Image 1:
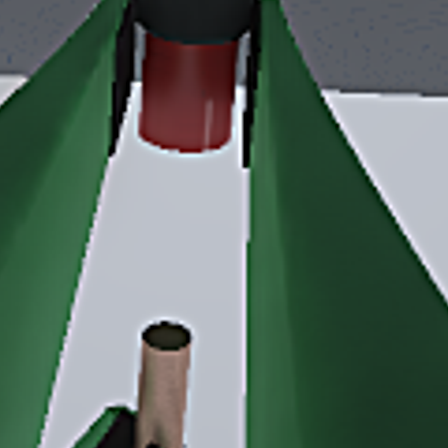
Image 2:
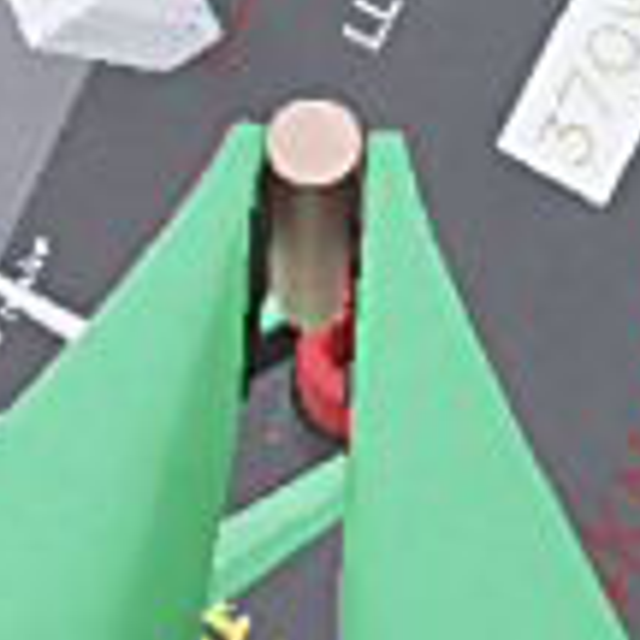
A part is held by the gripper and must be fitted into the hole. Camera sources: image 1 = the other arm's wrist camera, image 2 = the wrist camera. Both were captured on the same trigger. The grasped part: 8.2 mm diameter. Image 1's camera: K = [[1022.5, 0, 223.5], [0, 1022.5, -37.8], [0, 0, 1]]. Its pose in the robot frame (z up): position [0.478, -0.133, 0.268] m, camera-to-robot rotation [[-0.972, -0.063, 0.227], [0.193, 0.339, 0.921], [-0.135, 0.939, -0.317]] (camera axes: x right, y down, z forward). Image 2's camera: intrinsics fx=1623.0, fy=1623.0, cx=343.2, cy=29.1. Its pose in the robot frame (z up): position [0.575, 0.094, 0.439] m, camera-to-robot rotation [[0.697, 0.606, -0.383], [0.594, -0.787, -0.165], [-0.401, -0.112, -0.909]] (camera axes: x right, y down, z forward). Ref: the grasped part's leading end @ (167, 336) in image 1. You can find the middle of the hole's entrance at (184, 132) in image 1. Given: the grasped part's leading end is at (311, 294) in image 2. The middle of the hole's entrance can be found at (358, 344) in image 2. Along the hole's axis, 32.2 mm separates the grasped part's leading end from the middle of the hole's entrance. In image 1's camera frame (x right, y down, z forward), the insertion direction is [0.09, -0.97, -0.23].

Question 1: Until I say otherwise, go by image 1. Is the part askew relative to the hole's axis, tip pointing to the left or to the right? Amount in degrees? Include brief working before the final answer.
Tip at (167, 336)
10 mm back along its center line: (162, 390)
If it were straight, that would be at (162, 389)
The difference has a component of 0.0 px to the left
At about 6.09 px/mm, that's 0.0 / 6.09 = 0.0 mm
Its back end leans asin(0.0 / 10) = 0° that way
Answer: 0°
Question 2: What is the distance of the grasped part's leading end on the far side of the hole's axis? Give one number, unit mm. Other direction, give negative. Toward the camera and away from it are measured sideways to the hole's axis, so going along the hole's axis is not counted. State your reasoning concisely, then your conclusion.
Image 1: tip at (167, 336), hole at (184, 132)
Image 2: tip at (311, 294), hole at (358, 344)
Let g be the gap along the axis, d the offset away from image 1's camera, and s the offset to the right in image 1
s ≈ -0.1 mm
In image 1 it looks 32.6 mm out along the axis: 0.92 g - 0.39 d = 32.6
In image 2 it looks -5.9 mm across the axis (right is positive): 0.8 d - 0.6 s = -5.9
Solving: g = 32.3 mm, d = -7.4 mm
Answer: -7.4
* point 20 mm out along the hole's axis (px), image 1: (175, 244)
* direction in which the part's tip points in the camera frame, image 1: [0.09, -0.97, -0.23]
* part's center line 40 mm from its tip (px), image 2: (313, 151)
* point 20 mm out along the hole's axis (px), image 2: (364, 295)
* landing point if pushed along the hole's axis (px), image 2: (308, 374)
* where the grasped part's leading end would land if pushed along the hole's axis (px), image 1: (182, 152)
